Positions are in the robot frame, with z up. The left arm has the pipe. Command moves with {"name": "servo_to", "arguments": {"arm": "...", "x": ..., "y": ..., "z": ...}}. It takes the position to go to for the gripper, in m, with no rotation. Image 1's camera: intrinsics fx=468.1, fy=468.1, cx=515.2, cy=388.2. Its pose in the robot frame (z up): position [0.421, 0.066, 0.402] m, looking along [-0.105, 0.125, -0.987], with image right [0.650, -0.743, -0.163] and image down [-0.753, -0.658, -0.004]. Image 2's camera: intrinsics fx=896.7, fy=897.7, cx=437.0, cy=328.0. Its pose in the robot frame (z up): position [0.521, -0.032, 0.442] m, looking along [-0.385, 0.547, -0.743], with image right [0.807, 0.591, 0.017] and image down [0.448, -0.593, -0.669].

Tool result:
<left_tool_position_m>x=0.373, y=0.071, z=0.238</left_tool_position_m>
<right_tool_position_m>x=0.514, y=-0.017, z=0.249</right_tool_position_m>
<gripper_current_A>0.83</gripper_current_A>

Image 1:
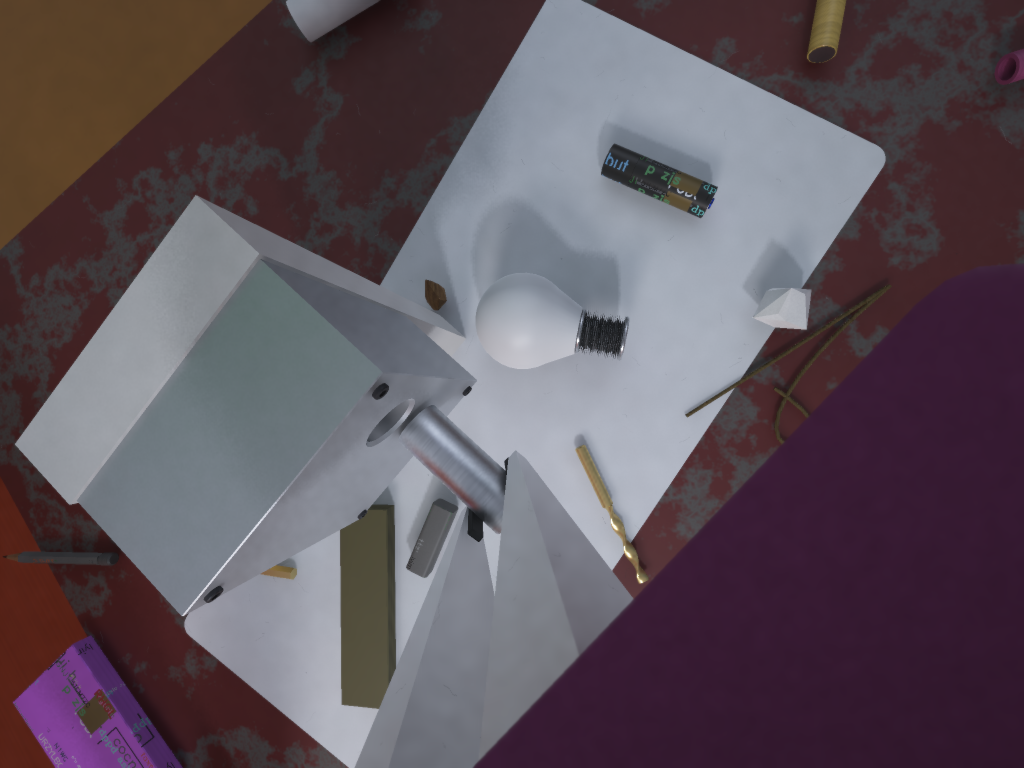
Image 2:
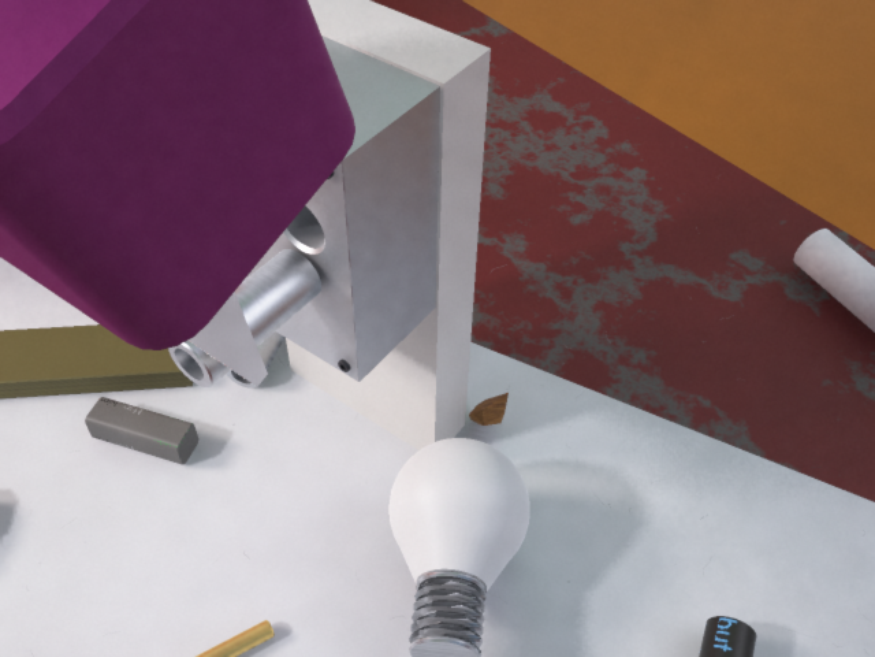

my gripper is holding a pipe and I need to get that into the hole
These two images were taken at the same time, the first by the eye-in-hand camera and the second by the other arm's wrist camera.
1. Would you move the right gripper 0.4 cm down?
{"name": "servo_to", "arguments": {"arm": "right", "x": 0.514, "y": -0.017, "z": 0.245}}
